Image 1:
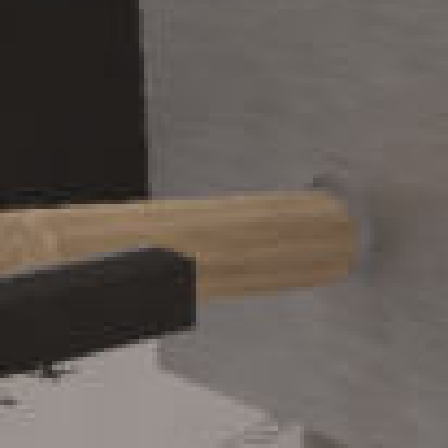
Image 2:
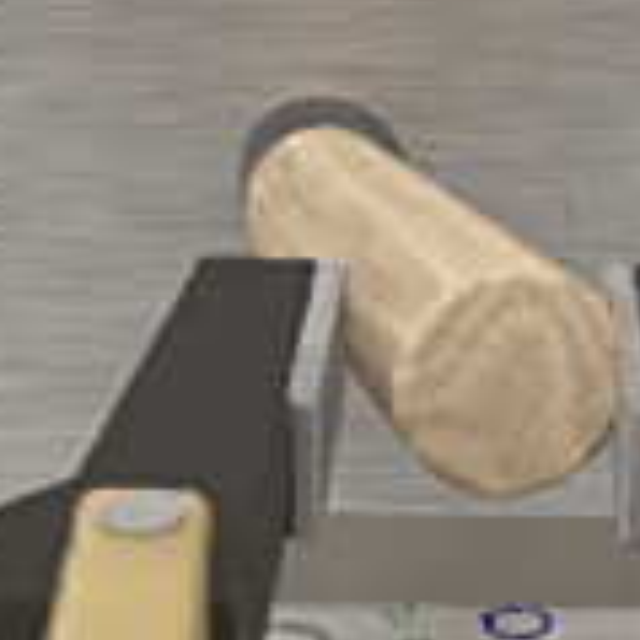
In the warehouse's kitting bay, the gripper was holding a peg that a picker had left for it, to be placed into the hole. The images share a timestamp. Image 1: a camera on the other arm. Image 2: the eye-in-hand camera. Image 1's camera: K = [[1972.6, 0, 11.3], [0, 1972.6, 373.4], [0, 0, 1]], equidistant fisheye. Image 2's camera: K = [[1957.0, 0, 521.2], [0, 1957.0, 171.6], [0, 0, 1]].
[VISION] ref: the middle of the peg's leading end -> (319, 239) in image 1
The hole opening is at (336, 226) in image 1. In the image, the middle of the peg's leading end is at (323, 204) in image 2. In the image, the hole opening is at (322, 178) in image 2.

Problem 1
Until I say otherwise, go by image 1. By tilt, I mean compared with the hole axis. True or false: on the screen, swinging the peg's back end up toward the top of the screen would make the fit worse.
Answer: True

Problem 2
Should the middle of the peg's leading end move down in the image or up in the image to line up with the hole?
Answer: up

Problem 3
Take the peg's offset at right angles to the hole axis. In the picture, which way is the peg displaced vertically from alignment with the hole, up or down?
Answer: Down

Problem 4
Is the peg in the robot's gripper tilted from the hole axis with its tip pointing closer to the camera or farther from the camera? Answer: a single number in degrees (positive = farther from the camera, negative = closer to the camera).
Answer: 17

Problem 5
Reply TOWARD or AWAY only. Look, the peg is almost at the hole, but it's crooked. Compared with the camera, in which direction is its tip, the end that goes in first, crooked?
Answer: AWAY
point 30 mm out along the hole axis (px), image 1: (196, 261)
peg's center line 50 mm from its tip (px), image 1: (128, 257)
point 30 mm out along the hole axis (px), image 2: (297, 287)
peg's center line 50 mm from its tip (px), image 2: (430, 305)
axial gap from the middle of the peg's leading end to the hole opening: 4.2 mm
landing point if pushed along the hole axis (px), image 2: (326, 190)
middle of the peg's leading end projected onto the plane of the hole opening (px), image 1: (338, 234)

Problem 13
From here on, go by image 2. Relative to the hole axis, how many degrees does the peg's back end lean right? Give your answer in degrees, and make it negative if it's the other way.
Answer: 11

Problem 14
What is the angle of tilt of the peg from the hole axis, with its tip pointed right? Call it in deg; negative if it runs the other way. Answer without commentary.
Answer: -11

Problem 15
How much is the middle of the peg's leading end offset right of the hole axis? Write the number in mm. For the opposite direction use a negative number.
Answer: 0.7
